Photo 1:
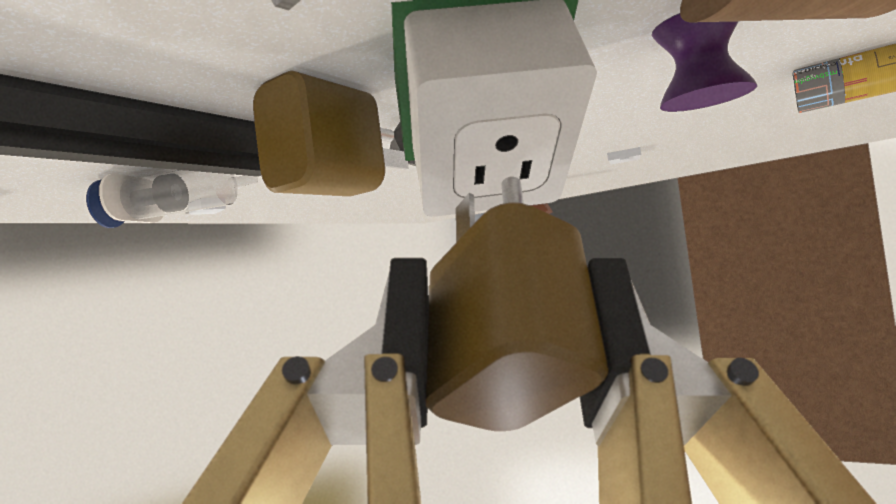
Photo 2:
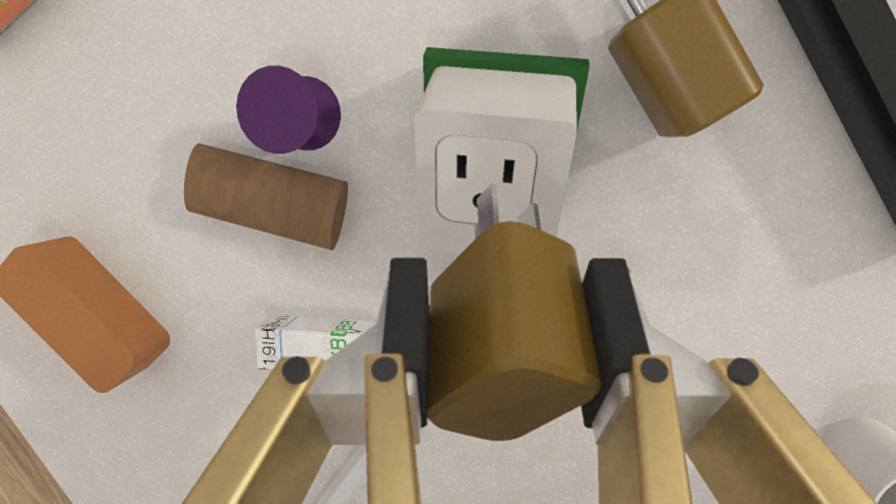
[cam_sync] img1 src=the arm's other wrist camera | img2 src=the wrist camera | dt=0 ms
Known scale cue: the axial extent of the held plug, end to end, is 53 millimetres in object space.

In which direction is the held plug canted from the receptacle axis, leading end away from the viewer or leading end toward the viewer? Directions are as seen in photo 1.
away

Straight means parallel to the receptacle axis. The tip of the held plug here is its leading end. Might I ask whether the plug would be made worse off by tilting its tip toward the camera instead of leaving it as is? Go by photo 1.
No

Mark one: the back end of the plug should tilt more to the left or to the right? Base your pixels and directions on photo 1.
right

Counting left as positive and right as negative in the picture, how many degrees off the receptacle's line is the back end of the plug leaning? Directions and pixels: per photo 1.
7.0°

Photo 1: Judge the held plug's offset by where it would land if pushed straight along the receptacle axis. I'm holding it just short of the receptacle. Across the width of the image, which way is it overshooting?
To the left.

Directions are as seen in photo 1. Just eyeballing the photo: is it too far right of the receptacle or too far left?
It's too far left.

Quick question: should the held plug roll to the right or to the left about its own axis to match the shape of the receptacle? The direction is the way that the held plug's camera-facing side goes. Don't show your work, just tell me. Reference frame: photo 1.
left

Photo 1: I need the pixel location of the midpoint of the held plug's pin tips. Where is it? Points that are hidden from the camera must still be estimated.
(497, 197)

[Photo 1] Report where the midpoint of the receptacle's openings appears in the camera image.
(504, 159)

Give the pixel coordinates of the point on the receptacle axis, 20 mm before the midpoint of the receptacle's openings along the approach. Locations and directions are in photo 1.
(521, 220)

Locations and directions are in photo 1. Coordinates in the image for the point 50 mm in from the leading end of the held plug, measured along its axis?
(511, 381)

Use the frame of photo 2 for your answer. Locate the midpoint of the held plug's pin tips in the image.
(495, 212)

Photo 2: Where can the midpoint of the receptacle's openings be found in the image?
(483, 184)

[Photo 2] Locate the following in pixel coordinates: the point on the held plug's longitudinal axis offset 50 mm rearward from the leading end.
(508, 394)

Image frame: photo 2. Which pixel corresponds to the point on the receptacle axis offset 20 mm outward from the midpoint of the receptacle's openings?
(474, 231)

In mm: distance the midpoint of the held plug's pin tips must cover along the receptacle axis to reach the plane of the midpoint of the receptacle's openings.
11.9 mm

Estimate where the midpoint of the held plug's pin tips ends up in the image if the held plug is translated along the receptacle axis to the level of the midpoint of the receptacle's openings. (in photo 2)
(500, 185)

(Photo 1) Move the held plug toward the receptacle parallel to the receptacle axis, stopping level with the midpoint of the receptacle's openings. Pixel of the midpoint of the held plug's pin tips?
(487, 162)

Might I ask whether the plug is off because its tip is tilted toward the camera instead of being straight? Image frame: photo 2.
Yes

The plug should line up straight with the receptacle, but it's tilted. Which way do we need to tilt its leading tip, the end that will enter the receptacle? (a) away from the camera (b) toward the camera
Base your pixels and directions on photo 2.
a
